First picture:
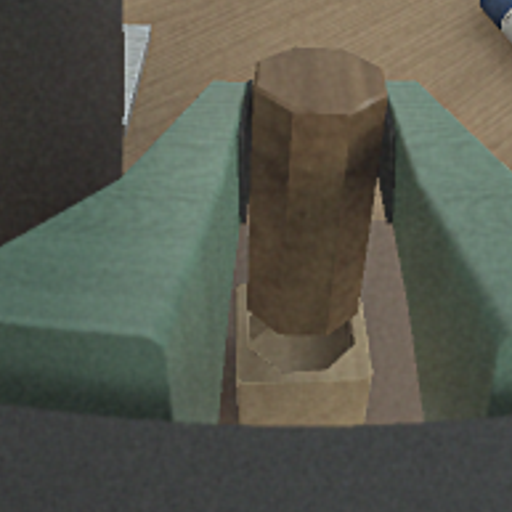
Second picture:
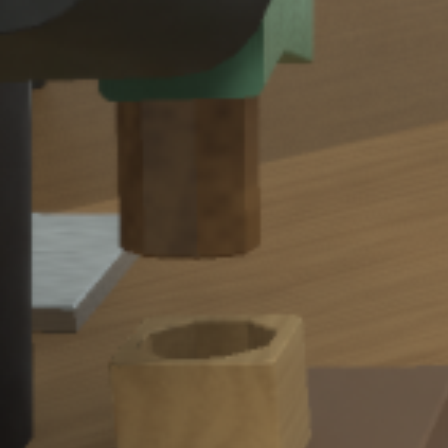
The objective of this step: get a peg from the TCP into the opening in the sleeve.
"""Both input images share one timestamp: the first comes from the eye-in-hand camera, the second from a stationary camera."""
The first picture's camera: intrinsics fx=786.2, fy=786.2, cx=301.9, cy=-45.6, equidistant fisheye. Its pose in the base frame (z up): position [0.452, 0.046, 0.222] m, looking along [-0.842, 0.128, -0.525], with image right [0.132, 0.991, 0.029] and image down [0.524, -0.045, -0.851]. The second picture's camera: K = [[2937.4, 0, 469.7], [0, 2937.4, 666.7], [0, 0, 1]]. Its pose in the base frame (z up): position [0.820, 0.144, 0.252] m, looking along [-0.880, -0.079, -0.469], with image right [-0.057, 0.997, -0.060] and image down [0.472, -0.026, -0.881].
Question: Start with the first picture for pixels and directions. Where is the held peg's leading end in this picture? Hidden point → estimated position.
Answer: (302, 298)

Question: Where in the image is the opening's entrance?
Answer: (300, 329)

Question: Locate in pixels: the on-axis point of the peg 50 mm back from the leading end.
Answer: (320, 81)

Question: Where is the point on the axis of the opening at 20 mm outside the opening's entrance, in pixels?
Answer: (302, 270)

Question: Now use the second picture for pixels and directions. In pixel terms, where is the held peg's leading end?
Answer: (190, 249)

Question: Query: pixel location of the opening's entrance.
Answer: (207, 338)

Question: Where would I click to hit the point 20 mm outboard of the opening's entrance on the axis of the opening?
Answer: (196, 221)

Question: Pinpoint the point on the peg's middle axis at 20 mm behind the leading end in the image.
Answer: (188, 126)

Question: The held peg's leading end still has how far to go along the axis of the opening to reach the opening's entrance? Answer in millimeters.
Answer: 17 mm

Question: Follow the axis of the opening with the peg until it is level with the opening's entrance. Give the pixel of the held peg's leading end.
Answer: (198, 346)

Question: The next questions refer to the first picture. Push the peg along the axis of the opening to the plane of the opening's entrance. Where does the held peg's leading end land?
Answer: (300, 345)

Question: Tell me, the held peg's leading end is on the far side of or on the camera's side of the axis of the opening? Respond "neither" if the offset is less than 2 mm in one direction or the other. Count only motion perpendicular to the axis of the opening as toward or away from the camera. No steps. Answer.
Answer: camera's side

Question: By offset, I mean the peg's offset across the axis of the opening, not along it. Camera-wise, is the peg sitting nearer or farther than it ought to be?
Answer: nearer

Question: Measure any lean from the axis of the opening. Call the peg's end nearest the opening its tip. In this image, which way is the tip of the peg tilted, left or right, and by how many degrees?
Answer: Left, 2 degrees

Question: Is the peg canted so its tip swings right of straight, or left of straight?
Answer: Left

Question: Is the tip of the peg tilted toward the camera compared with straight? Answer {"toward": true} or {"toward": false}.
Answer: {"toward": true}

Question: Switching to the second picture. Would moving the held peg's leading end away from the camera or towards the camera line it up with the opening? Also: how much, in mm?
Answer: away, 4 mm
